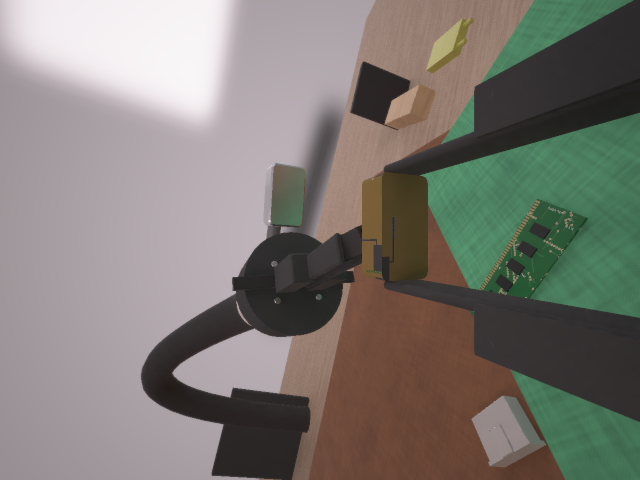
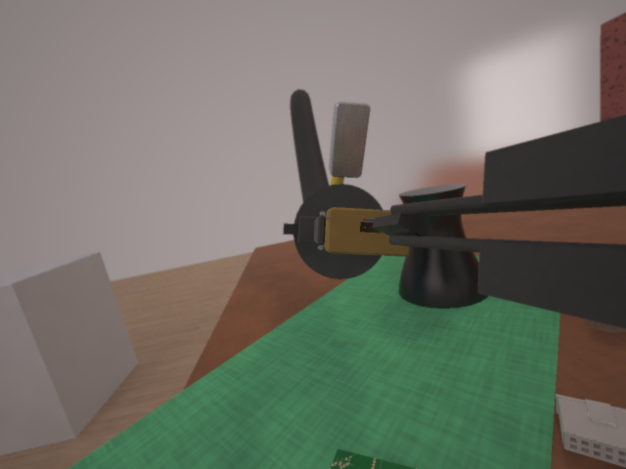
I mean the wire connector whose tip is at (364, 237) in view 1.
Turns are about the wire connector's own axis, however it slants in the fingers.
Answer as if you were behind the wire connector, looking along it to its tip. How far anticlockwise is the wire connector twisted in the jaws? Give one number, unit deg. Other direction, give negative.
-20

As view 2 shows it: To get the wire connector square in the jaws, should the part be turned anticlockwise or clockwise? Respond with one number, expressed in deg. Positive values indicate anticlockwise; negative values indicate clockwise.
+20

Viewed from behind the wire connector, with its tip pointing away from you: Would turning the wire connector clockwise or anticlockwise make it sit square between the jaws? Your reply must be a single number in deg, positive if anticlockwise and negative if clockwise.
+20
